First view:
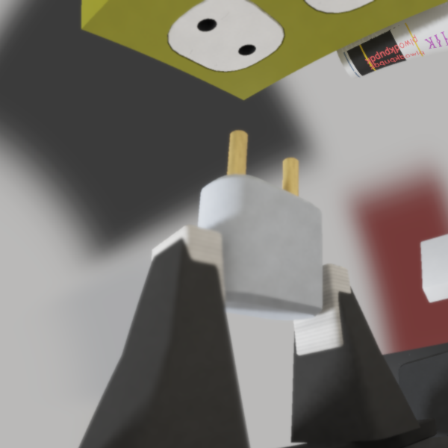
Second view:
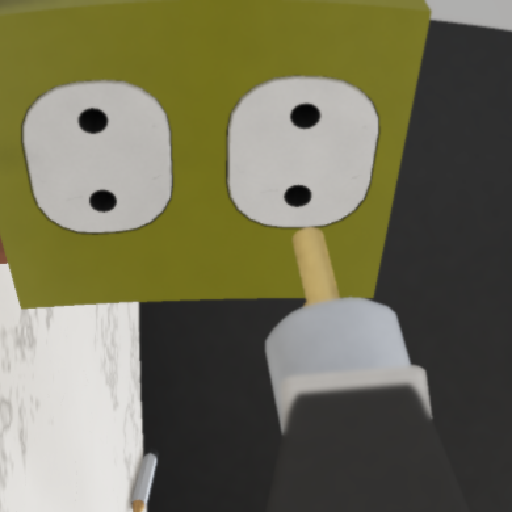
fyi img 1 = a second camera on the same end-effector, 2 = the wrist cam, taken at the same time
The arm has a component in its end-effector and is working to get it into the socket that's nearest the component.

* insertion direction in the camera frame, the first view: [-0.21, -0.97, 0.10]
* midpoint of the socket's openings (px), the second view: [301, 157]
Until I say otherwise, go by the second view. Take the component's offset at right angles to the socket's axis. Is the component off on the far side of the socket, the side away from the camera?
No
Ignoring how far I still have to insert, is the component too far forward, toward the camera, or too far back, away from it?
It's too far forward.
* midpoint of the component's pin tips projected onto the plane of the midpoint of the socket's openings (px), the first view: [238, 40]
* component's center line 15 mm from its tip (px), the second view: [332, 354]
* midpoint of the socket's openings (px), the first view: [228, 38]
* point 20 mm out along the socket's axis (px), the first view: [241, 89]
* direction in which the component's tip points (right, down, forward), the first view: [0.04, -0.98, 0.21]
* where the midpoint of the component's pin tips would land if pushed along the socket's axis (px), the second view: [295, 143]
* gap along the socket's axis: 38.6 mm
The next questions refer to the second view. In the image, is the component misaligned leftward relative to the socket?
Yes
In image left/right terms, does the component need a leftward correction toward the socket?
No
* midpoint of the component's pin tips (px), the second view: [311, 271]
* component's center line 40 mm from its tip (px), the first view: [261, 295]
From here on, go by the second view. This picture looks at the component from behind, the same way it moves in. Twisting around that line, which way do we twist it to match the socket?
Clockwise.
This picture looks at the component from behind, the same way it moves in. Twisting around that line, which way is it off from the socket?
Counterclockwise.
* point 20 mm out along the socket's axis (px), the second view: [309, 216]
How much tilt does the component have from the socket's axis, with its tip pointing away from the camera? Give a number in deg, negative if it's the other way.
-15
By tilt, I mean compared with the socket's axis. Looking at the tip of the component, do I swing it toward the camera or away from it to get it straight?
Away
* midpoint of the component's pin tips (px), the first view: [266, 147]
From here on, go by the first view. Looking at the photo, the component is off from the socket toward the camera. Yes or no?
No
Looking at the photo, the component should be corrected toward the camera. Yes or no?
Yes
